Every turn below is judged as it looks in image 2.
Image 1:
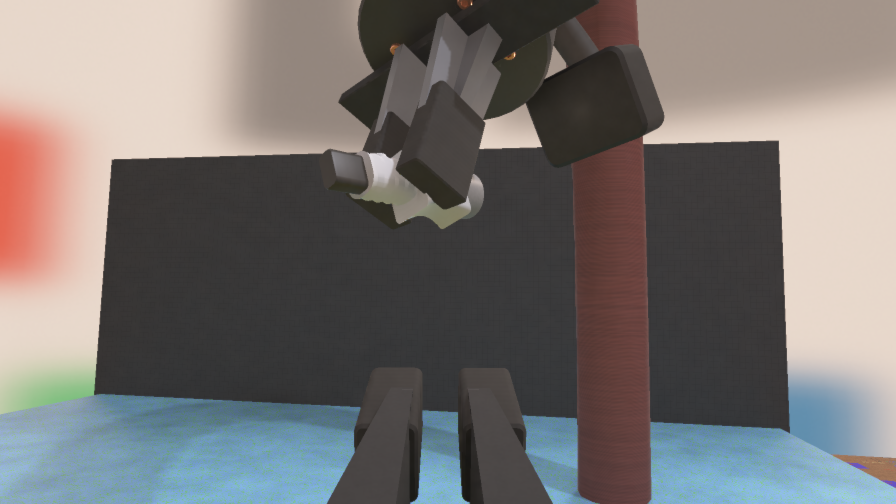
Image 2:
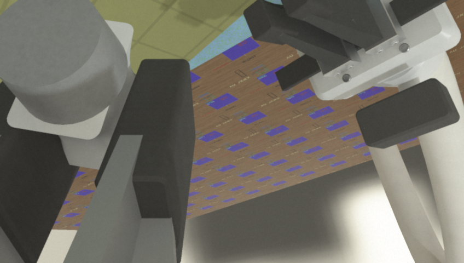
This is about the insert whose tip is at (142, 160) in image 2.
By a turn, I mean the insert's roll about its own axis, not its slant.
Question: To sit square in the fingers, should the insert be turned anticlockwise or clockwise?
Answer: Anticlockwise
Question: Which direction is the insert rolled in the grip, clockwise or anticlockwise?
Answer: Clockwise
